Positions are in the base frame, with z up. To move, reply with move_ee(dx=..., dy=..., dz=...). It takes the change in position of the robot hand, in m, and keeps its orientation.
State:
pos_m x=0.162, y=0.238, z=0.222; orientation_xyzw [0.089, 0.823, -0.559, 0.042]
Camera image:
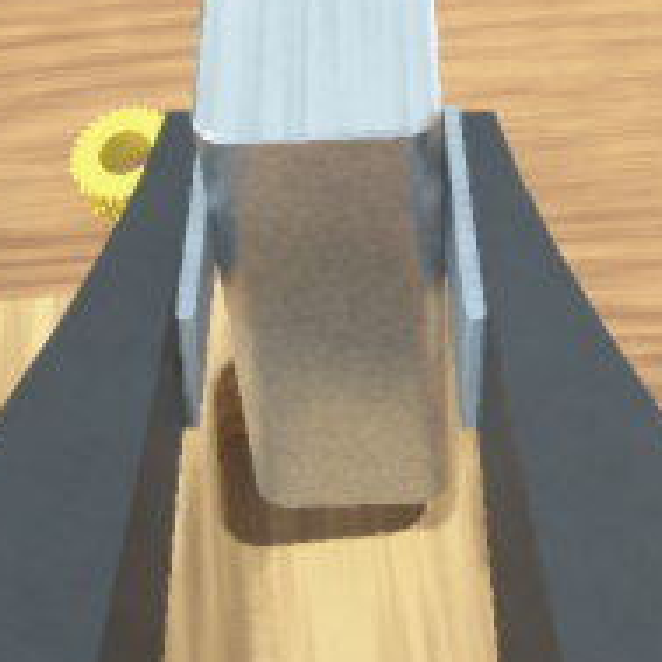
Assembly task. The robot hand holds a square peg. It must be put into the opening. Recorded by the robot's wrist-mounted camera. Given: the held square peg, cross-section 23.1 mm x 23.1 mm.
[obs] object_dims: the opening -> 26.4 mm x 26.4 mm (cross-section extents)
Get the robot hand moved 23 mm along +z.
move_ee(dx=0.000, dy=0.000, dz=0.023)
